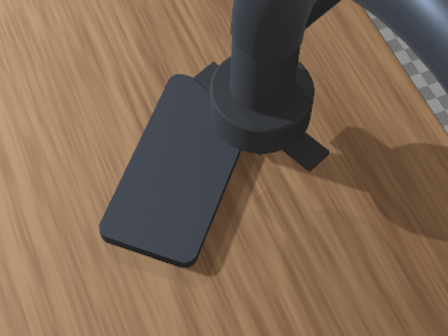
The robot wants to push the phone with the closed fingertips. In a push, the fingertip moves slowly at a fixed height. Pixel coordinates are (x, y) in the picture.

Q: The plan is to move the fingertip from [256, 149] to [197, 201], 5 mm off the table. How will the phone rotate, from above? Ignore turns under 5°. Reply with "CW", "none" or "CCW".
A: CW
